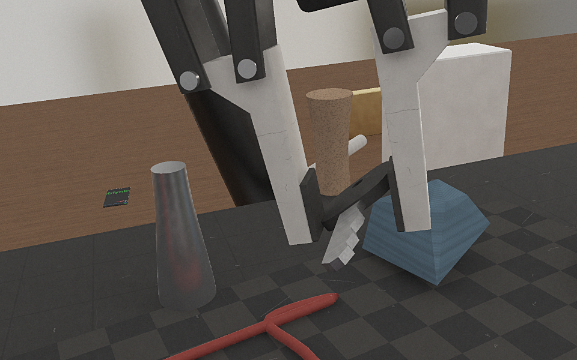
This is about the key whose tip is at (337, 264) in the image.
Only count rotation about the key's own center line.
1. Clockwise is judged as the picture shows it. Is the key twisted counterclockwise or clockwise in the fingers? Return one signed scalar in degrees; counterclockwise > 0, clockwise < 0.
28.4
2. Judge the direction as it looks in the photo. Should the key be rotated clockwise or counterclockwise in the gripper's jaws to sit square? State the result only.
Clockwise
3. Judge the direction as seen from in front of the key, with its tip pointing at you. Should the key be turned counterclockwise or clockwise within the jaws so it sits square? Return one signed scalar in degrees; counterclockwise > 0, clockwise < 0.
-28.4
